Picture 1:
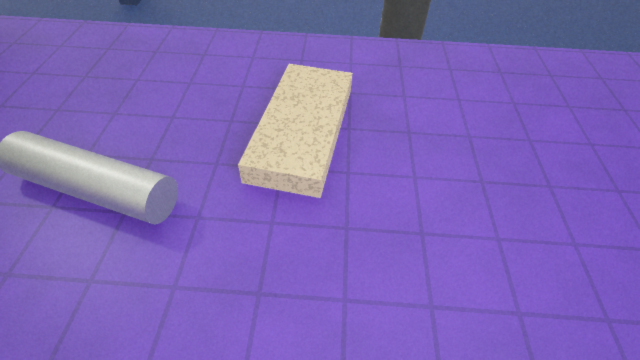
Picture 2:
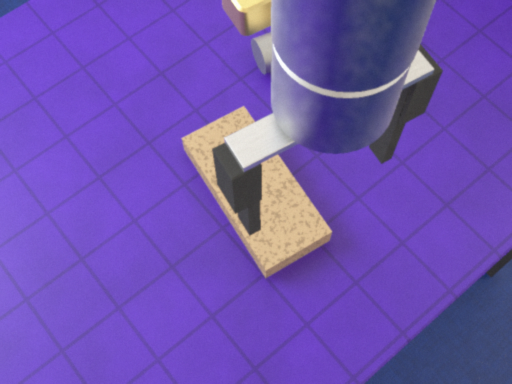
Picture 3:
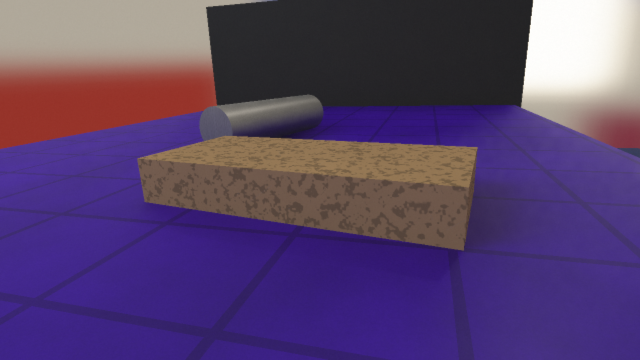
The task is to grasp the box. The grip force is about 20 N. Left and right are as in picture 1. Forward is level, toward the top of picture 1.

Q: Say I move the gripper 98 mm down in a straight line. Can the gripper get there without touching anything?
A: Yes
